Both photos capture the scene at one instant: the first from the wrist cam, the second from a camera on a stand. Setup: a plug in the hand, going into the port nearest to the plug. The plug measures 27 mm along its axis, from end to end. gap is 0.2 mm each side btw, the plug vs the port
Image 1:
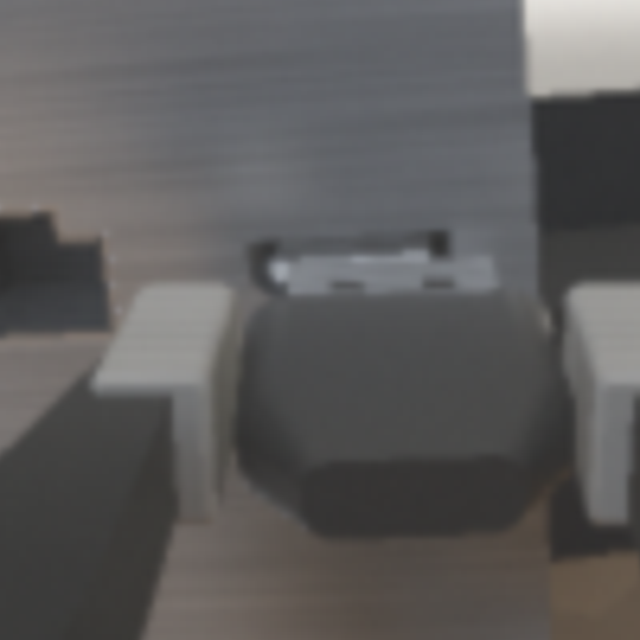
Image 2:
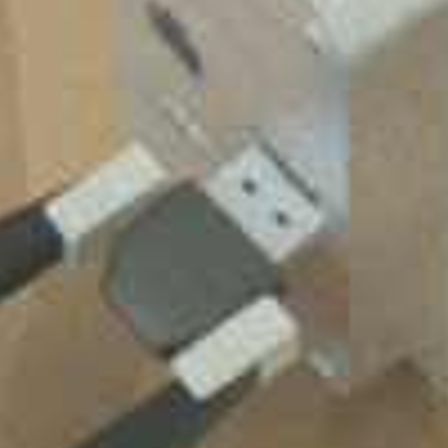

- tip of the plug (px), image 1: x=389, y=288
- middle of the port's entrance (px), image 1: x=350, y=269
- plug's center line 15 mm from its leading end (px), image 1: x=401, y=391
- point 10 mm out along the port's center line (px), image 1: x=342, y=312
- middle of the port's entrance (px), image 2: x=284, y=164
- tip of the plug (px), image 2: x=292, y=188
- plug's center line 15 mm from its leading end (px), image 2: x=202, y=264
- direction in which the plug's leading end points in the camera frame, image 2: [0.76, -0.61, 0.22]
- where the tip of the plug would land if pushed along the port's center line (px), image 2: x=297, y=185
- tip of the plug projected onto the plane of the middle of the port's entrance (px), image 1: x=390, y=284
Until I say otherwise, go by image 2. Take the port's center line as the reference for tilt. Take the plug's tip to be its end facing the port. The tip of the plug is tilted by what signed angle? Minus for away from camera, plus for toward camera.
+6°
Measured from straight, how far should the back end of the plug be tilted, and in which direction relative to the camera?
6°, toward the camera
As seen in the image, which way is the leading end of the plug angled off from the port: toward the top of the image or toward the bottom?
top
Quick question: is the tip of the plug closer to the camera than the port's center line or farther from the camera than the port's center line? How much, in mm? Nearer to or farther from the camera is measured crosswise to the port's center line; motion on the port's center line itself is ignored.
0.0 mm
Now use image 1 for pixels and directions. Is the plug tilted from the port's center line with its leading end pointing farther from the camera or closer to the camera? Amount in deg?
8° closer
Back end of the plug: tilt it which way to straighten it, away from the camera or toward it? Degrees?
Toward the camera, 8°
